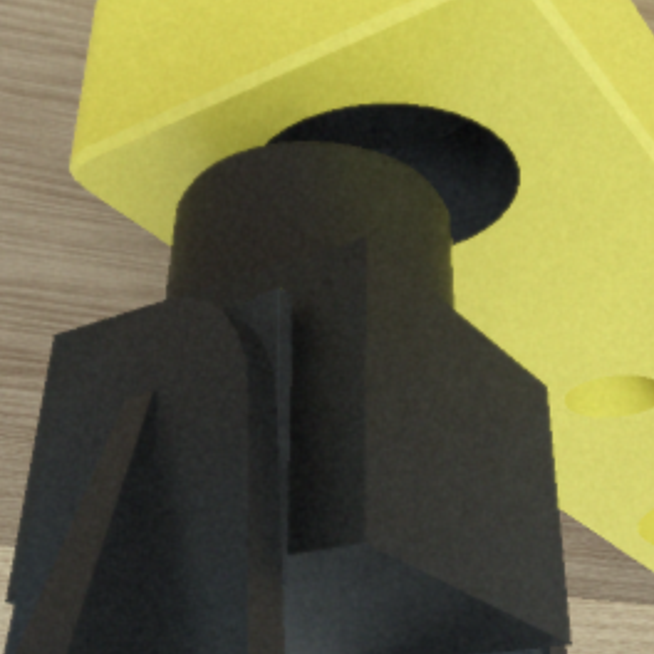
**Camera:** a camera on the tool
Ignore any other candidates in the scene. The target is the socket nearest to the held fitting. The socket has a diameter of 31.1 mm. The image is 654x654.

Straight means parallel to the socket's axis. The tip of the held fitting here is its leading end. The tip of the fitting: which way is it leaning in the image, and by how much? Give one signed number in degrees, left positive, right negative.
-2°
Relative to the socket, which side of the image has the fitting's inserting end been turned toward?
Right
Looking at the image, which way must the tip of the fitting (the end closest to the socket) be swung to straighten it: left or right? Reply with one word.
left
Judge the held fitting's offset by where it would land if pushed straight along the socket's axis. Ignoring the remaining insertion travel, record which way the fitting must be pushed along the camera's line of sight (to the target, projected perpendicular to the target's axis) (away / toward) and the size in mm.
Away, 4.0 mm
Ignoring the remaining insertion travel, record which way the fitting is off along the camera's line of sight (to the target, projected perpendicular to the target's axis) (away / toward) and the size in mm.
Toward, 4.0 mm
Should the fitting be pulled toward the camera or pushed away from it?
pushed
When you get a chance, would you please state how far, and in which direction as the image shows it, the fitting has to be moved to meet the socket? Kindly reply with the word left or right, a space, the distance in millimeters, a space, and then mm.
right 7.7 mm
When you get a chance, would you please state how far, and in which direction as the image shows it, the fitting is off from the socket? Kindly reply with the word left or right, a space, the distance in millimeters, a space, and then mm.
left 7.7 mm
